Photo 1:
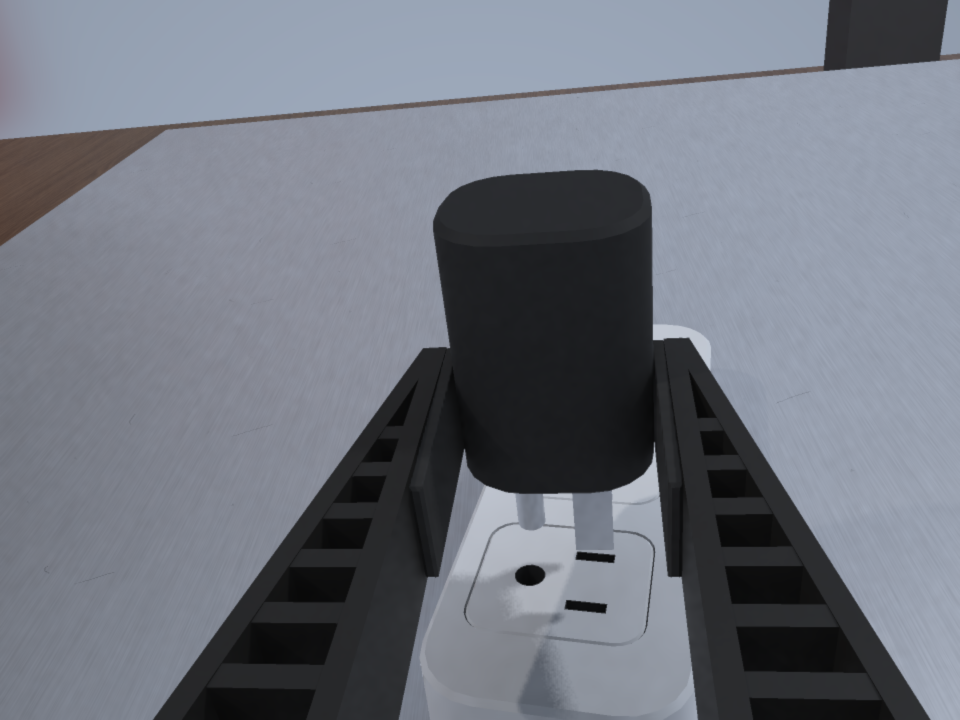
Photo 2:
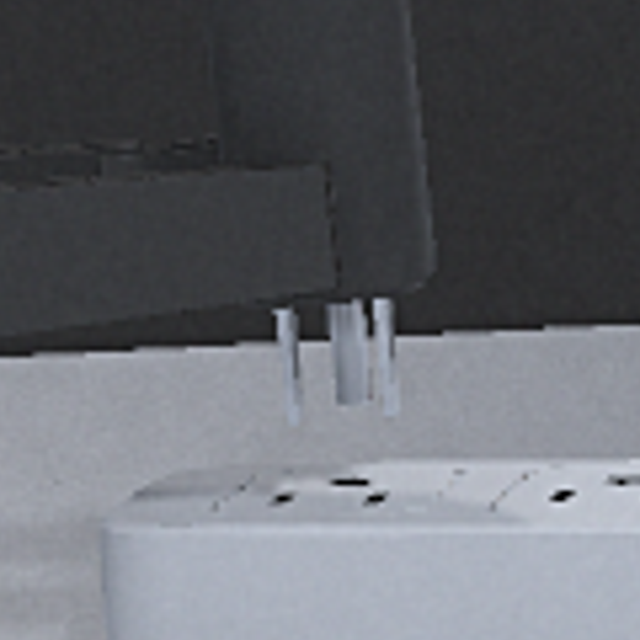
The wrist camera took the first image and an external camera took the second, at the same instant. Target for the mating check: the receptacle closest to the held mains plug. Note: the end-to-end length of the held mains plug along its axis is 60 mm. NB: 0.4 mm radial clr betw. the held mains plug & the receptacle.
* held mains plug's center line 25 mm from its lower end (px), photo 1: (556, 405)
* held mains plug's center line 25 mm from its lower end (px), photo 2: (329, 223)
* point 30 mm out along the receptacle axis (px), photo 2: (325, 266)

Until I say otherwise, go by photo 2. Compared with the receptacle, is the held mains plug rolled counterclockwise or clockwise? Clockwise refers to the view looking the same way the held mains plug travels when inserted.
counterclockwise
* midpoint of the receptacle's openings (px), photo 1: (562, 578)
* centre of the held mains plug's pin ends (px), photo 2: (350, 411)

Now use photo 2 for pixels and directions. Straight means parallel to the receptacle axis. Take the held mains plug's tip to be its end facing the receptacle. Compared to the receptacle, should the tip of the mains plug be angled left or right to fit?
Left.

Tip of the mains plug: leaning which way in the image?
Right
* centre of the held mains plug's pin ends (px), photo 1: (565, 523)
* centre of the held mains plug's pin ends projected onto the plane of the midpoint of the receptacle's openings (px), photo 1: (568, 569)
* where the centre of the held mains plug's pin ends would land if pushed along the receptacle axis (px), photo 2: (354, 492)

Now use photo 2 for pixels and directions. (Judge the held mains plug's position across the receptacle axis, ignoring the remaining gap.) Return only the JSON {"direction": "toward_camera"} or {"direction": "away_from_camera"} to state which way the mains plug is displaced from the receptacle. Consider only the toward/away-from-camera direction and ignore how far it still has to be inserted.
{"direction": "toward_camera"}

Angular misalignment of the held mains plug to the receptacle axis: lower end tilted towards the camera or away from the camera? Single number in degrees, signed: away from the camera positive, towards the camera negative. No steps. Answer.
-0.8
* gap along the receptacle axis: 10.7 mm
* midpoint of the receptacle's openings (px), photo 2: (339, 491)
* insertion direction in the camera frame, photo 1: [0.09, 0.88, 0.47]

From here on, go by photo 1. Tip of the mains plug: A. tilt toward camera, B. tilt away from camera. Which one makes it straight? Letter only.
A

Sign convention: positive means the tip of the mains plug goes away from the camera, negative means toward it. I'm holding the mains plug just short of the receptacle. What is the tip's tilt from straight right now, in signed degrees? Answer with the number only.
2.7
